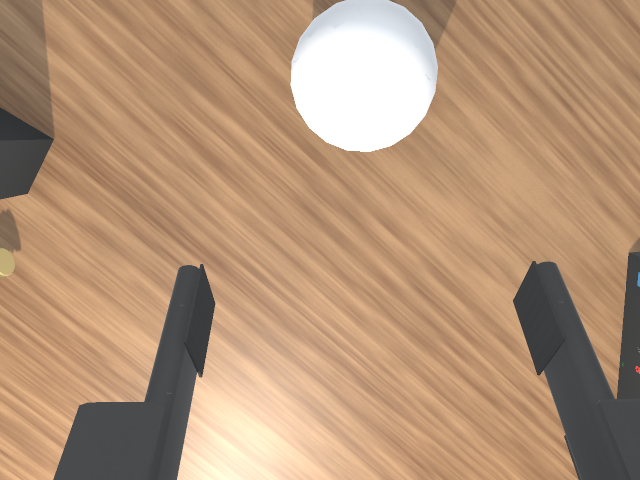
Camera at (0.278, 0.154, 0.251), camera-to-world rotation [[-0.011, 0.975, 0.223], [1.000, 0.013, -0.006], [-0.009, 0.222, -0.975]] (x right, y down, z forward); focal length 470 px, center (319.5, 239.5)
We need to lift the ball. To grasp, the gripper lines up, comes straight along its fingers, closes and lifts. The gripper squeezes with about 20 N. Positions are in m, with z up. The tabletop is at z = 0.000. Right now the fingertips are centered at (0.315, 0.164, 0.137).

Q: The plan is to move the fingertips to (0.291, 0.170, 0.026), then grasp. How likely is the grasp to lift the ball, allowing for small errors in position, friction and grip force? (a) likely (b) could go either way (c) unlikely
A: c

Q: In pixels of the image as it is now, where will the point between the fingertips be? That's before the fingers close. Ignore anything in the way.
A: (358, 161)

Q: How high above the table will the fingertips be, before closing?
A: 0.026 m

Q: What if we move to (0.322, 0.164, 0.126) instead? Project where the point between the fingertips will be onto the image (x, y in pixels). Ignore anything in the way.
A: (361, 293)
